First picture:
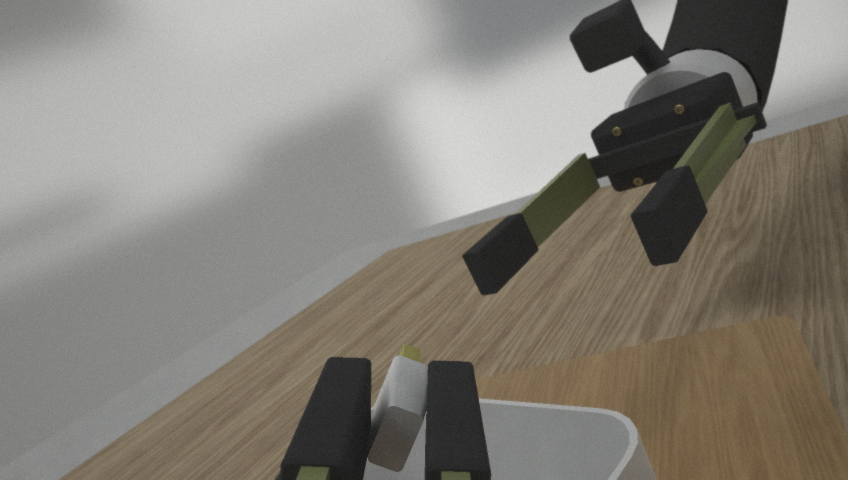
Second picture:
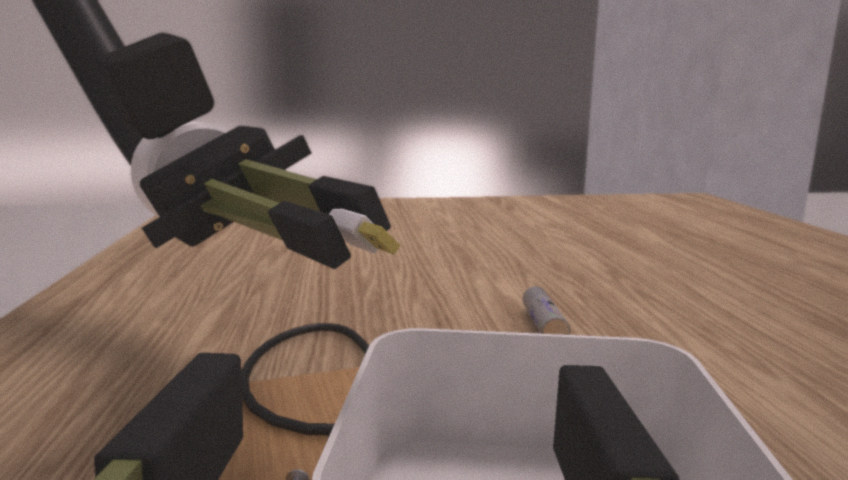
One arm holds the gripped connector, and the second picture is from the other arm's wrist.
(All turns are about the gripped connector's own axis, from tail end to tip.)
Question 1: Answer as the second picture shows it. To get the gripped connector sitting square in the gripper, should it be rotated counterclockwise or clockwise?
clockwise
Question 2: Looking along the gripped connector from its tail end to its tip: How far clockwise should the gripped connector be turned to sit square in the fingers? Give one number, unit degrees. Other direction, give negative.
-20
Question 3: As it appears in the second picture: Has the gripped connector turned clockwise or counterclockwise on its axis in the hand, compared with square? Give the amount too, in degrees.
counterclockwise, 20 degrees
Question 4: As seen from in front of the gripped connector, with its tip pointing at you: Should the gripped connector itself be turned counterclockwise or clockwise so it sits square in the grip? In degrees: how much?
clockwise, 20 degrees
